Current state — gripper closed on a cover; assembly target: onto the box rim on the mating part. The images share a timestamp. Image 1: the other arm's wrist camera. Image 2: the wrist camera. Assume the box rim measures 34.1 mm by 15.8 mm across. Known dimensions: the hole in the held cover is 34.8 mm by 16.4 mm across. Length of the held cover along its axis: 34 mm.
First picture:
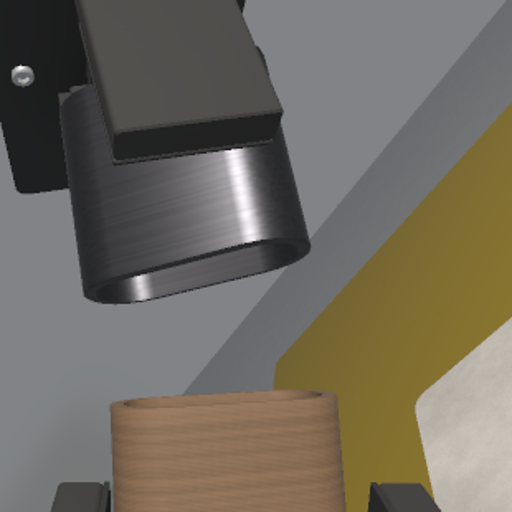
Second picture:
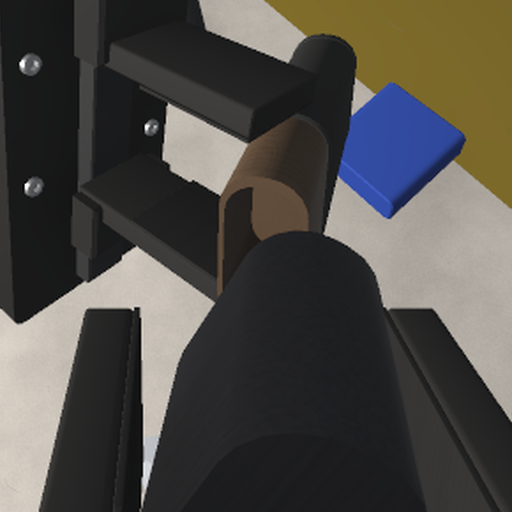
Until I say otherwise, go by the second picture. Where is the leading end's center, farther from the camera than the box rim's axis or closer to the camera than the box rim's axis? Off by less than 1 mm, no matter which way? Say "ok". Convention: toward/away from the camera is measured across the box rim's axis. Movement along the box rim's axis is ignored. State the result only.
closer
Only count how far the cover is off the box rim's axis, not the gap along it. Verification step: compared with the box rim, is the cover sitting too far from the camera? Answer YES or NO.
NO
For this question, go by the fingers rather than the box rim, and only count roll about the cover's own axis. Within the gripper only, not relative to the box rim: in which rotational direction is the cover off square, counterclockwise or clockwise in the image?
Clockwise
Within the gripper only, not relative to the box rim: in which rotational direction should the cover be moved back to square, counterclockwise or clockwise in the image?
Counterclockwise
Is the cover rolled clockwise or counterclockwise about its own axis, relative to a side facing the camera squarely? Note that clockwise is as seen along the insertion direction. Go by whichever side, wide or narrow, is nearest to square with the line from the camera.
clockwise
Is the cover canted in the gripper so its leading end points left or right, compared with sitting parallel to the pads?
right
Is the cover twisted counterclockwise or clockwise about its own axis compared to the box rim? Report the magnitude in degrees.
clockwise, 26 deg
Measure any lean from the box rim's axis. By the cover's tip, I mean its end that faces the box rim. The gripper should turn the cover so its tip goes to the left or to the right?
So the tip goes to the right.
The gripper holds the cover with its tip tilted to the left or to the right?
The tip is tilted to the left.
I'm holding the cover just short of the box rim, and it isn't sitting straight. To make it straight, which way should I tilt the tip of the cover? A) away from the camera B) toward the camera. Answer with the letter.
B
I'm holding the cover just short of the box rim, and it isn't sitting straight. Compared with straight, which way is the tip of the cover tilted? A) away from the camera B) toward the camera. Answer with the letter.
A
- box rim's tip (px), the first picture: (223,398)
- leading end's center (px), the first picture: (194,275)
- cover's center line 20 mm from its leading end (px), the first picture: (174,166)
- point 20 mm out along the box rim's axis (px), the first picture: (215,267)
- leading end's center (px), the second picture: (272,337)
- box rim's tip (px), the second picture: (260,259)
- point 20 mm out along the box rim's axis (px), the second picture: (230,339)
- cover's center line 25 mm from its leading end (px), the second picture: (264,490)
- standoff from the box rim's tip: 19.5 mm
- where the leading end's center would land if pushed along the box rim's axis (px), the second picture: (295,257)
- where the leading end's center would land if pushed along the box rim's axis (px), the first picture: (201,395)
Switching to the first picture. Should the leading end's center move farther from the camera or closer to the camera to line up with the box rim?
closer
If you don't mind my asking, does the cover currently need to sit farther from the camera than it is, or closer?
closer
